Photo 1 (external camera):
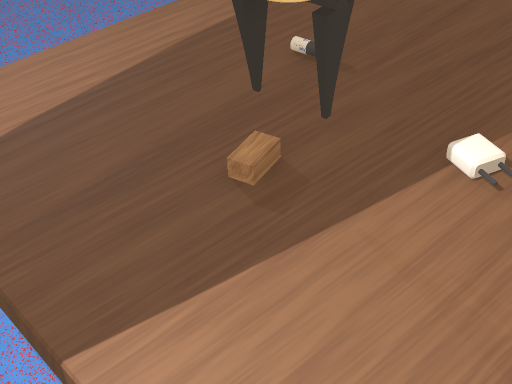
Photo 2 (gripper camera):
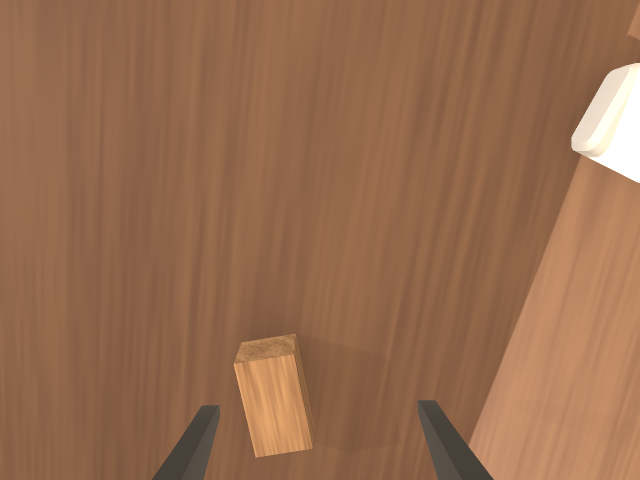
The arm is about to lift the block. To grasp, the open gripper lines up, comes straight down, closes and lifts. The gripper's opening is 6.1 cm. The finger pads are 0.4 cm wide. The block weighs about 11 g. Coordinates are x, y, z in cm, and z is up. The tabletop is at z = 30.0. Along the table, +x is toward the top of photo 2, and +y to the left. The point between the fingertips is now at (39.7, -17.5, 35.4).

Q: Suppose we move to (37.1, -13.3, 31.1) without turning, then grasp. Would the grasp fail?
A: Yes.

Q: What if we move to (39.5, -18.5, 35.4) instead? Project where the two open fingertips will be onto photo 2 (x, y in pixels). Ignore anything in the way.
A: (252, 415) and (448, 410)

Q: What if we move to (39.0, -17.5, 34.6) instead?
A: (226, 413) and (410, 409)

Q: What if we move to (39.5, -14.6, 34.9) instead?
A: (135, 405) and (325, 401)

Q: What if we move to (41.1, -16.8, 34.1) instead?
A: (204, 349) and (388, 345)

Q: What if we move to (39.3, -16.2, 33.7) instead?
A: (194, 391) and (369, 387)

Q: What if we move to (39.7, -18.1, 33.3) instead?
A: (249, 373) and (420, 369)

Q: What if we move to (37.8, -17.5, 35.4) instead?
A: (222, 462) and (414, 458)
